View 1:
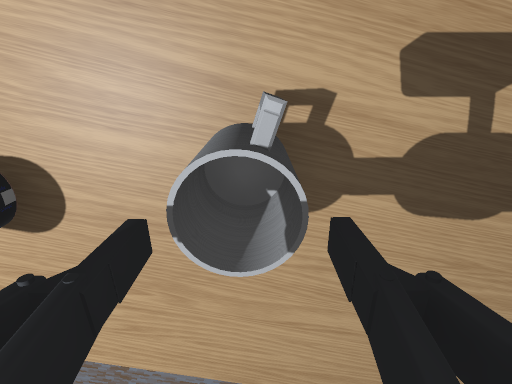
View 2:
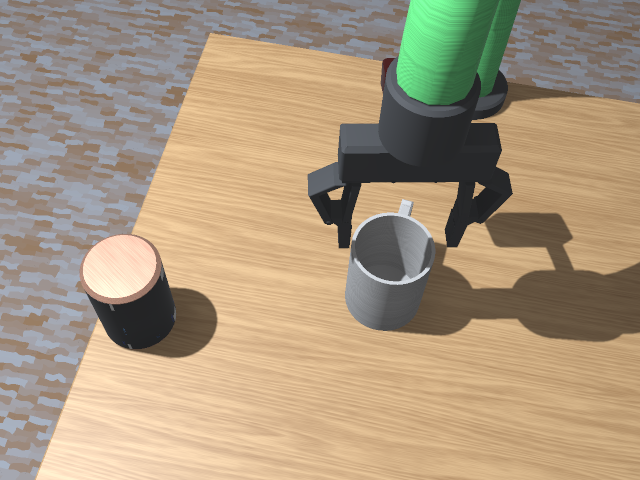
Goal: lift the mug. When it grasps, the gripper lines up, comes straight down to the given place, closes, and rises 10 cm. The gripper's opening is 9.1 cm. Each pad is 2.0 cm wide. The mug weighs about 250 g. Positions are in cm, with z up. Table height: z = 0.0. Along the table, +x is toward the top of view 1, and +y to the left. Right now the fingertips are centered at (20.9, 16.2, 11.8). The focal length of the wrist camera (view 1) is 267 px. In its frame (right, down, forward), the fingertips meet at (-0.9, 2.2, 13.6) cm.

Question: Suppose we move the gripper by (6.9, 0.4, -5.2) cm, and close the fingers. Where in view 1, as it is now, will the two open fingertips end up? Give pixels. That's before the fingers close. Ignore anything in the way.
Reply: (159, 89) and (312, 87)

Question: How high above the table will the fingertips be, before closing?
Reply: 6.6 cm

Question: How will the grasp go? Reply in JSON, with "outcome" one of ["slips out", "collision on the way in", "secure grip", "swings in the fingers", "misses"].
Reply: {"outcome": "secure grip"}

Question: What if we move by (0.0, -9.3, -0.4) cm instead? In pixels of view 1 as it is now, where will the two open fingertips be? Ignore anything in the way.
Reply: (329, 232) and (505, 230)

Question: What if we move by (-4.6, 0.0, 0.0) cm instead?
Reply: (161, 304) and (320, 303)

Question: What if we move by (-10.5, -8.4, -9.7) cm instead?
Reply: (286, 277) and (378, 276)

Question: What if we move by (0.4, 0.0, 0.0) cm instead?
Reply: (148, 228) and (329, 227)

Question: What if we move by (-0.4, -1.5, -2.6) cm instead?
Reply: (191, 218) and (341, 217)

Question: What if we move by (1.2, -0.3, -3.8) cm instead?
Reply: (174, 187) and (319, 185)

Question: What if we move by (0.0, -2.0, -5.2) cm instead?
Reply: (207, 196) and (339, 195)
